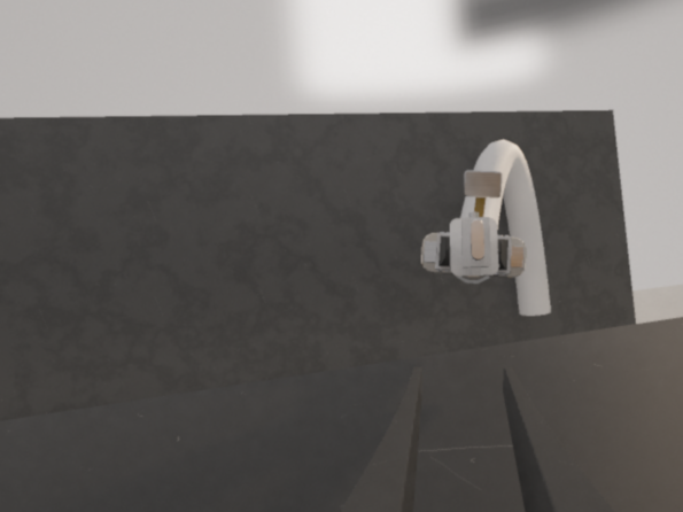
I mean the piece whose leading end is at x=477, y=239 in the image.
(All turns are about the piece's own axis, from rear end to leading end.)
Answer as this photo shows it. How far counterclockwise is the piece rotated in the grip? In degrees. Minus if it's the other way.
5
